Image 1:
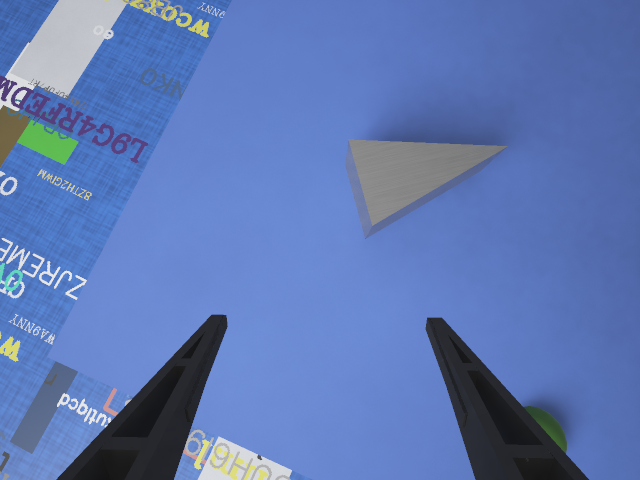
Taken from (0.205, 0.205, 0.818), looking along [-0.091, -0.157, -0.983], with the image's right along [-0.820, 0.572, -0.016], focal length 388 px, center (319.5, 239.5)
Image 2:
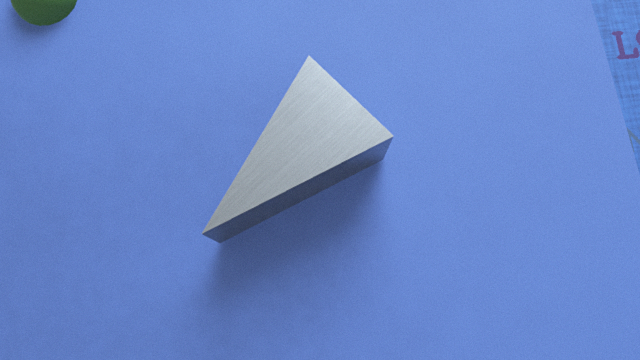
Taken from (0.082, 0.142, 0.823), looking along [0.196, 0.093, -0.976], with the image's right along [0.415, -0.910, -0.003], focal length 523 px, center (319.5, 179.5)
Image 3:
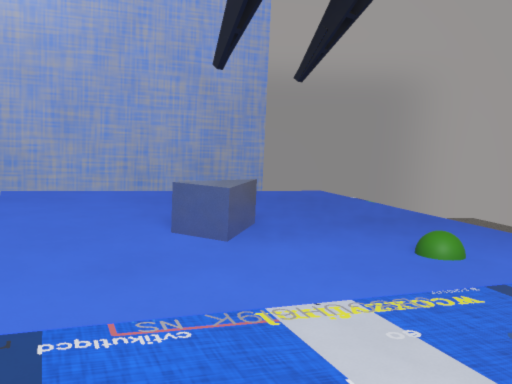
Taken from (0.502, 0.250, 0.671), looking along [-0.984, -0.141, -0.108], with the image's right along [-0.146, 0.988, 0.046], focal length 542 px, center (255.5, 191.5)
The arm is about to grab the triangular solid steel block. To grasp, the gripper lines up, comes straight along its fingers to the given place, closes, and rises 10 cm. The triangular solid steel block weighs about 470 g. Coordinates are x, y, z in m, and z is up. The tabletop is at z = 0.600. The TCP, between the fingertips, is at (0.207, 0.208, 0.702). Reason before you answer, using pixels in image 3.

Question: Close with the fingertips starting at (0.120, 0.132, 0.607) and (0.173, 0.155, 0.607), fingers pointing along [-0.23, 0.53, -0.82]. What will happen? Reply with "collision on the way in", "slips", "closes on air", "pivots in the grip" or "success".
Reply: Open fingertips: (168, 215) and (178, 230)
Their height above the table: 0.007 m
Way in: clear.
The fingers overlap it by 0.004 m from their tips.
They meet a corner or a slope.
That's too steep for friction to hold.
Answer: slips
